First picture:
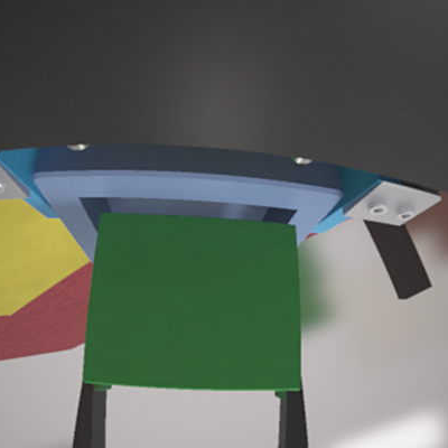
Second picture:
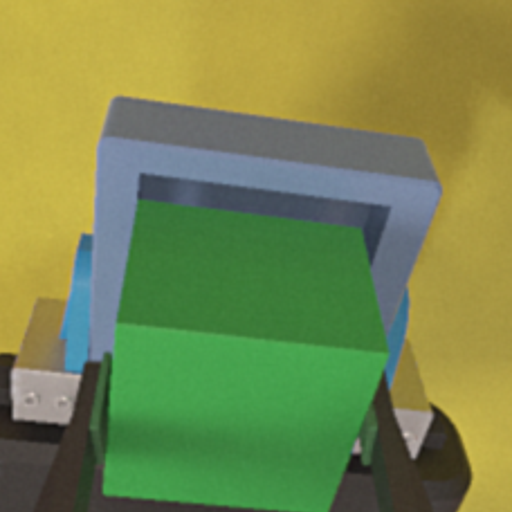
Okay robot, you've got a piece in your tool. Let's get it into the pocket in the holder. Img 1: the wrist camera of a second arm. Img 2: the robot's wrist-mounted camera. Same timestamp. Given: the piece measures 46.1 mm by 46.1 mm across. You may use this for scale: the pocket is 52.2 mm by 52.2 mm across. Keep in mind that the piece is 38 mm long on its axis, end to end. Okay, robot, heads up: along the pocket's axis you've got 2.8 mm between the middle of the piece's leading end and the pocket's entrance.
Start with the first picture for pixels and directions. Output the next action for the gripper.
Shift the piece 2.8 mm left. Then guide it straight in.
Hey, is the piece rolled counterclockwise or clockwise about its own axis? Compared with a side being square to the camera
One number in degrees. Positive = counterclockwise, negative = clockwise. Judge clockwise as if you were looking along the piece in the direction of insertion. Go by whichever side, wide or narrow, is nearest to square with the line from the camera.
-2
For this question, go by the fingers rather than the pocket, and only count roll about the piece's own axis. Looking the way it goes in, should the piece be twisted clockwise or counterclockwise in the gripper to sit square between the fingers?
It should be twisted counterclockwise in the gripper.
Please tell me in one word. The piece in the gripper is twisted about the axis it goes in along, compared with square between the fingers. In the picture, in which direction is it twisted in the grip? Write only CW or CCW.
CW
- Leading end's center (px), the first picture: (194, 251)
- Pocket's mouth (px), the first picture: (185, 243)
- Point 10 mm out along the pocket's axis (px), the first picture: (183, 275)
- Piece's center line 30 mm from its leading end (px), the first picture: (190, 354)
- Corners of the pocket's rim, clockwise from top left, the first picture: (78, 197), (298, 209), (251, 273), (116, 266)
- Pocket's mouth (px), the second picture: (246, 288)
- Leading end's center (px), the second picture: (233, 299)
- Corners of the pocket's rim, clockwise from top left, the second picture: (139, 172), (392, 206), (332, 381), (123, 358)
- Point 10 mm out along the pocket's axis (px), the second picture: (247, 317)
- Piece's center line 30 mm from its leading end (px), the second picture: (233, 398)
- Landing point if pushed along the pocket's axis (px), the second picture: (233, 291)
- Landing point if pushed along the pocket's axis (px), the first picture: (194, 242)
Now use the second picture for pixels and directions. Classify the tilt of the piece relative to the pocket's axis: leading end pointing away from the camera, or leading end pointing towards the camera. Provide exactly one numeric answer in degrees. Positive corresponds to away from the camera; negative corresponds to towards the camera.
0
